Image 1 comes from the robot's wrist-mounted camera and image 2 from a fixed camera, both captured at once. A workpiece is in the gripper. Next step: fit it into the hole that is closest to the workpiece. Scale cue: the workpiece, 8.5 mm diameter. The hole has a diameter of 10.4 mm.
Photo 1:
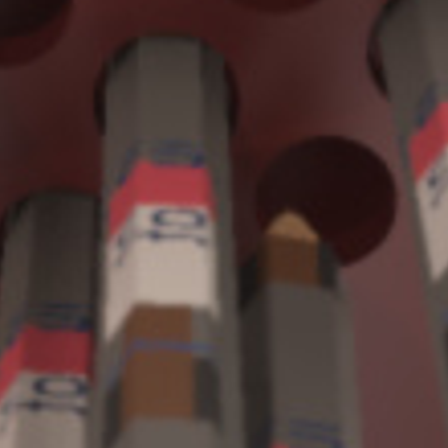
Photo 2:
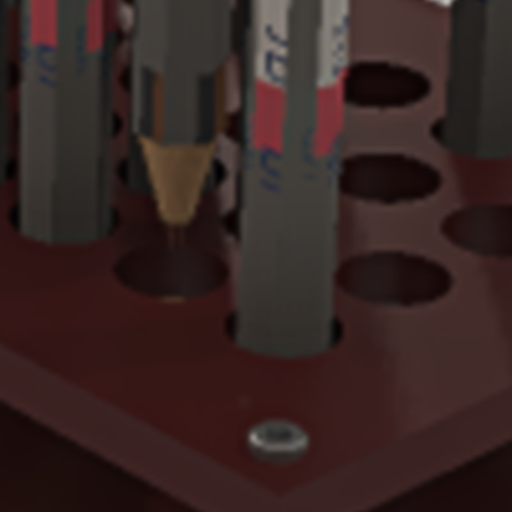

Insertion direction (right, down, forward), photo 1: [-0.02, -0.58, 0.82]
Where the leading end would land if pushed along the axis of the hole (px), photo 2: (175, 256)
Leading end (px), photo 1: (288, 212)
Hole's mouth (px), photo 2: (171, 271)
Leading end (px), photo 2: (175, 246)
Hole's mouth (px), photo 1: (326, 203)
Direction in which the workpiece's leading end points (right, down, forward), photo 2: [0.07, 0.90, 0.43]
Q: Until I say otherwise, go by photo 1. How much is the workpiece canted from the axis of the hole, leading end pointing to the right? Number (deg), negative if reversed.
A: 1
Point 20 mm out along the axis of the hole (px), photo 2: (178, 75)
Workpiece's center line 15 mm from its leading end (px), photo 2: (180, 98)
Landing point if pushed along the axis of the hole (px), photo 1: (287, 206)
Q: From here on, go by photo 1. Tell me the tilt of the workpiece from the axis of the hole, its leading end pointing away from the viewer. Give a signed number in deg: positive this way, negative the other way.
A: 0
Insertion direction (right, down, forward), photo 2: [0.07, 0.89, 0.45]
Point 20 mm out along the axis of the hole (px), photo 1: (341, 329)
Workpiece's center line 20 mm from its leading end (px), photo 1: (292, 342)
